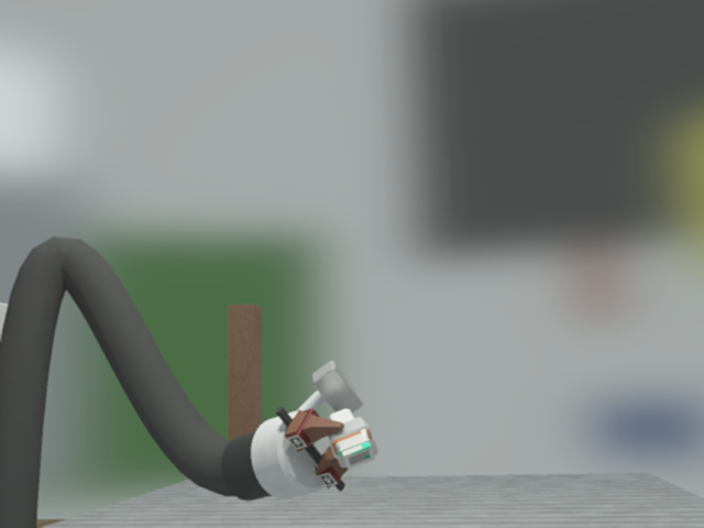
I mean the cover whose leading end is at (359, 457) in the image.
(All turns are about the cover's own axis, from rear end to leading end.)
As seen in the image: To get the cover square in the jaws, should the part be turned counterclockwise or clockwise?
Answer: counterclockwise
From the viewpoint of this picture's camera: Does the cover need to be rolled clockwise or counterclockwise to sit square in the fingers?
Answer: counterclockwise
